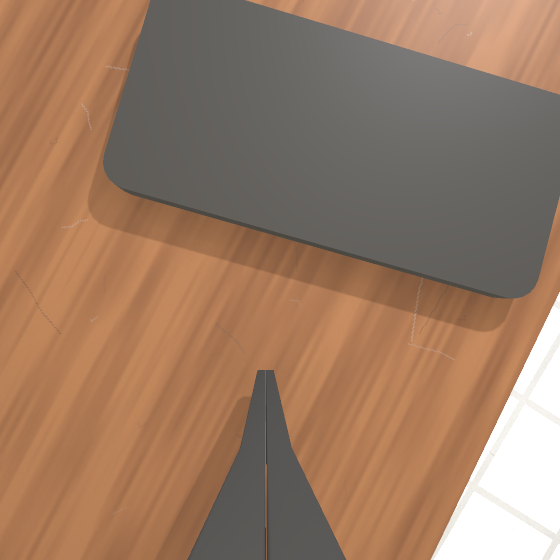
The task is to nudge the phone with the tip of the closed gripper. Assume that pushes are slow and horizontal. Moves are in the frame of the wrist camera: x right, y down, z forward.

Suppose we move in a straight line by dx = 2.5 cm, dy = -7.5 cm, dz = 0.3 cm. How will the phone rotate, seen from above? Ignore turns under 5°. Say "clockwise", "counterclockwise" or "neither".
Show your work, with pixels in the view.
The push goes from (265, 387) to (334, 179).
In the view, it goes mostly up.
The center of mass is at (343, 145).
The push's line passes through the center of mass.
Pushing up, through the center of mass, slides it with almost no turn.
Answer: neither

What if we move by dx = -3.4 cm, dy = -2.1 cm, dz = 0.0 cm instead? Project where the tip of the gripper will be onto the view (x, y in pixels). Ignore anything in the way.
(170, 327)
